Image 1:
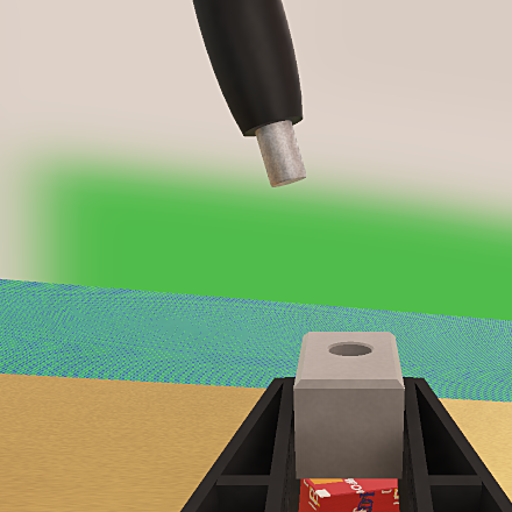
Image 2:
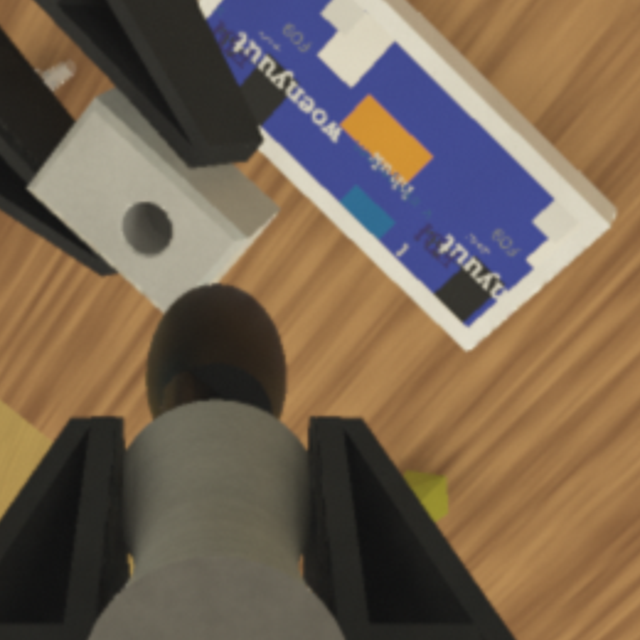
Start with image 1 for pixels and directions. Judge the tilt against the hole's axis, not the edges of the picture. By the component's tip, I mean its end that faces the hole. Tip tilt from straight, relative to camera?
12° toward the camera.
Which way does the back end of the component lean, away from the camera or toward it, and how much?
Away from the camera, 12 degrees.
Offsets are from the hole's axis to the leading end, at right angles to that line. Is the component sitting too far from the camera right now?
Yes
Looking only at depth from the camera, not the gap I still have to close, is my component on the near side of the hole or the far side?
It's on the far side.
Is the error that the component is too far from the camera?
Yes
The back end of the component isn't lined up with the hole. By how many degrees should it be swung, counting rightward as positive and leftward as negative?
+16°
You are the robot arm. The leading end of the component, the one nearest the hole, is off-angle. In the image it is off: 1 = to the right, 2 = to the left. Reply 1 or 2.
1
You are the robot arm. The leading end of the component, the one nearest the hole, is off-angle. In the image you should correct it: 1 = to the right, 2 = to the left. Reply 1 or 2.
2
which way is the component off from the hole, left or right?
left
